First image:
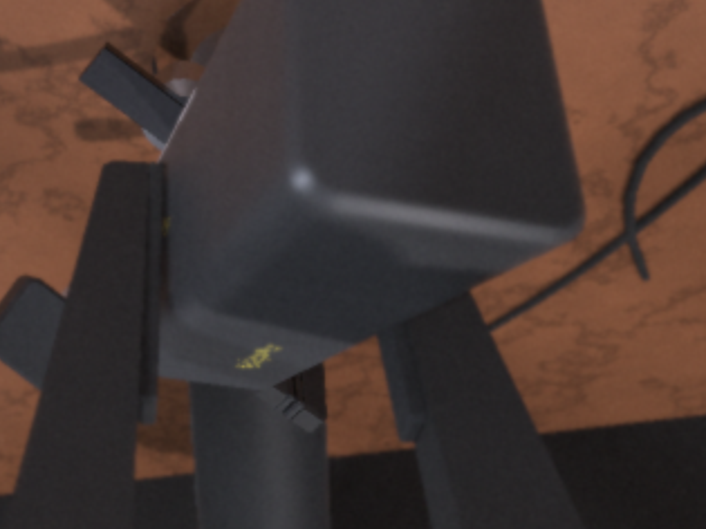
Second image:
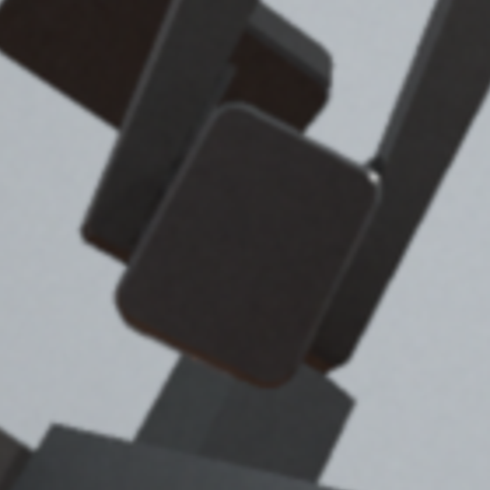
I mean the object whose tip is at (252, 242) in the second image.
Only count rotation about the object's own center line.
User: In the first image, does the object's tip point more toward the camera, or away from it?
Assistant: Away
